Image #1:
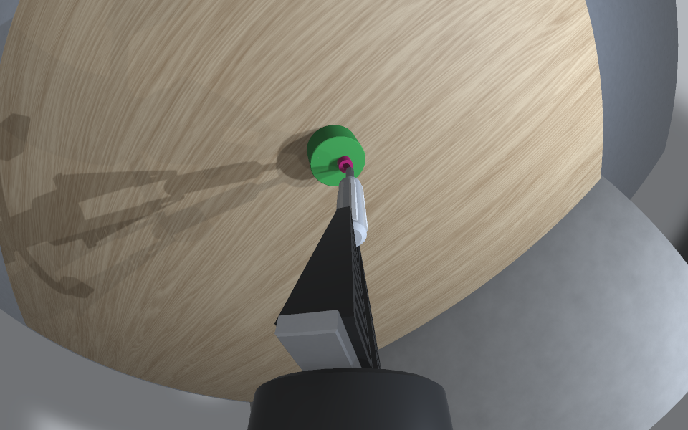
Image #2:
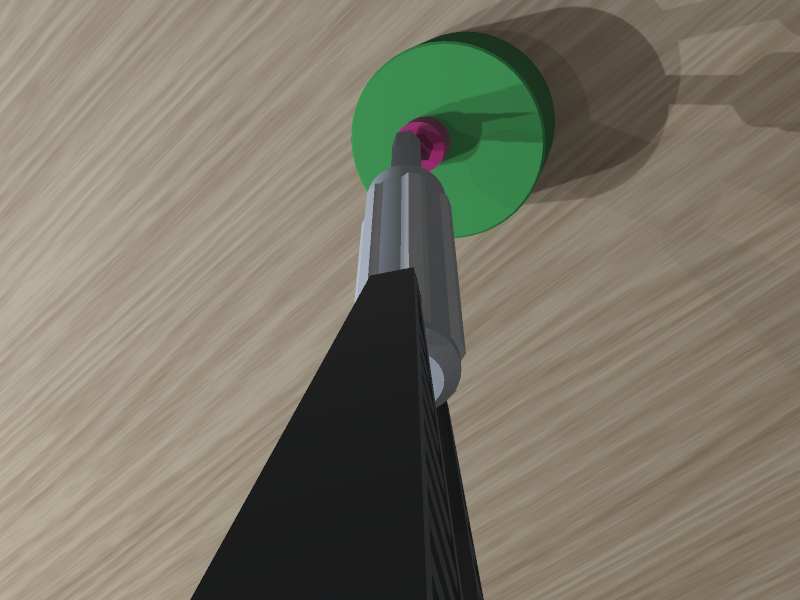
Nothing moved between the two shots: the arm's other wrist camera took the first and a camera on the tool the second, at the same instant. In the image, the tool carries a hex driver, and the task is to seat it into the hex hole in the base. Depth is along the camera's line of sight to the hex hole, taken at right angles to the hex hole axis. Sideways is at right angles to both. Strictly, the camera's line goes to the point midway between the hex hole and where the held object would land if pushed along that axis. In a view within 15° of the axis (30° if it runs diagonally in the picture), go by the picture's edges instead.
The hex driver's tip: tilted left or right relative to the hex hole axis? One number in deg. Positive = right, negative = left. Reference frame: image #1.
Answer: 8.4

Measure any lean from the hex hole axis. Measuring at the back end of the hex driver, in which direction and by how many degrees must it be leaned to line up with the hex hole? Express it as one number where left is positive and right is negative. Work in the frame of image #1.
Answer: -8.4°

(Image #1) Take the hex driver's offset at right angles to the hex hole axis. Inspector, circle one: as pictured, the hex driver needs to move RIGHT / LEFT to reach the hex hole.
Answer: Left

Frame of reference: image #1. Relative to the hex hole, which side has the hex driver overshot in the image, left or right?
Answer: Right

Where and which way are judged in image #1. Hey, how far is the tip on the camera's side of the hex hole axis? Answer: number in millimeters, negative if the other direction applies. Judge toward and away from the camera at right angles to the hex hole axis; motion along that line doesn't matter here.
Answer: -3

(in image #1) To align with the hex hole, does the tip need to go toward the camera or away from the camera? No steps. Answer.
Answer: Toward

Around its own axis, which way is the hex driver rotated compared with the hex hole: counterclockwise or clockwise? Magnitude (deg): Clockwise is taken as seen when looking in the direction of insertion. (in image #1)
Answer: Counterclockwise, 1.6°

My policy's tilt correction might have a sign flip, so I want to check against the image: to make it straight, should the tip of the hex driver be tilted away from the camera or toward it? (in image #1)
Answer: The tip should be tilted toward the camera.

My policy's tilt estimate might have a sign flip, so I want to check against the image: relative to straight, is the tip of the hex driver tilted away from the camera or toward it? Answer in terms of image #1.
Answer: The tip is tilted away from the camera.

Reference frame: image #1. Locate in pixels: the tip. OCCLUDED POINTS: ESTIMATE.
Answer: (349, 170)

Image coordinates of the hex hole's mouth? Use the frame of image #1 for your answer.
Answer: (346, 166)

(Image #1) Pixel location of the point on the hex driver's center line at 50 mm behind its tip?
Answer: (350, 192)

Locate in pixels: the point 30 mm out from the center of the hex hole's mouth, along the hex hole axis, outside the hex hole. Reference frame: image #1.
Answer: (353, 183)

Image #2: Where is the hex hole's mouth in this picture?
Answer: (418, 147)

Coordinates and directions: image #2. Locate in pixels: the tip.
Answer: (406, 142)

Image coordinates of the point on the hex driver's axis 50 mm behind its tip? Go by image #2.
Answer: (406, 222)

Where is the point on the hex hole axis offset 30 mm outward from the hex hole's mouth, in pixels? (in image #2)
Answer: (392, 171)

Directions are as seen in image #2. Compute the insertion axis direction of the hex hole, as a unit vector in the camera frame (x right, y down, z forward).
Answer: [0.24, -0.34, 0.91]

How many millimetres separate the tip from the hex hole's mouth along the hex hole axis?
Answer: 4 mm

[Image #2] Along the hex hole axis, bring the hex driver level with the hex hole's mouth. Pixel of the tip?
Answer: (409, 139)

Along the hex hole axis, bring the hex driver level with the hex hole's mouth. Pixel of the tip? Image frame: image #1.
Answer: (348, 168)
